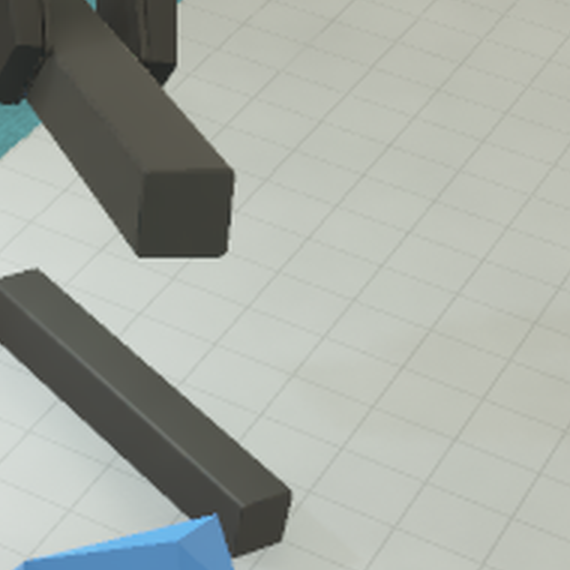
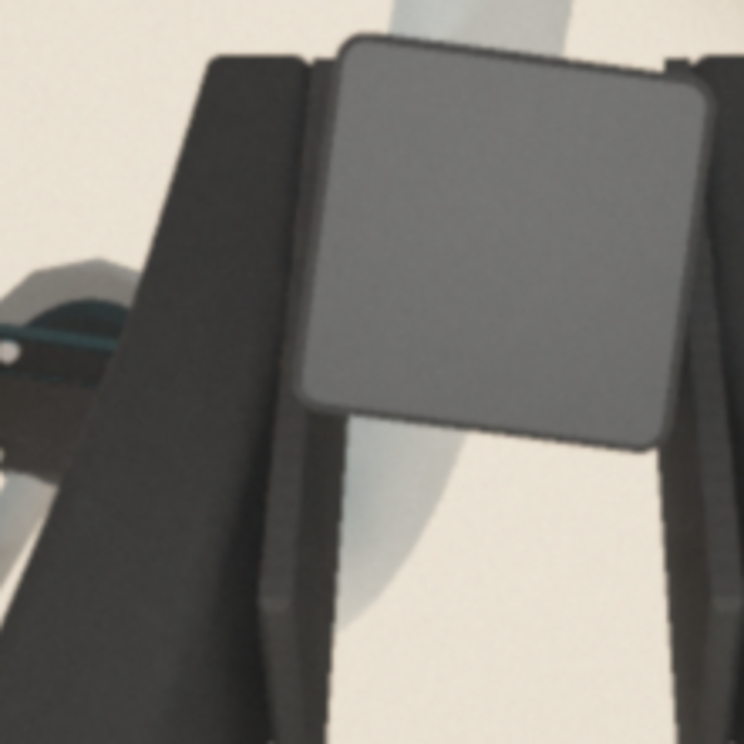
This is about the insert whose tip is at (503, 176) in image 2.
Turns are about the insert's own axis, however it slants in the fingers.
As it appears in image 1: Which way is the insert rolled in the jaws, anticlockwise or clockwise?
Anticlockwise
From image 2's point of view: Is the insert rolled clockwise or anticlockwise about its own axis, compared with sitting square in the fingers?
Clockwise
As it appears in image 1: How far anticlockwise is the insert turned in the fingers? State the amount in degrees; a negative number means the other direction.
7.6
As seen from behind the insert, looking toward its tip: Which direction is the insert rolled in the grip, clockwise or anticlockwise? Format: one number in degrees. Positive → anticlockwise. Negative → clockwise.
-7.6
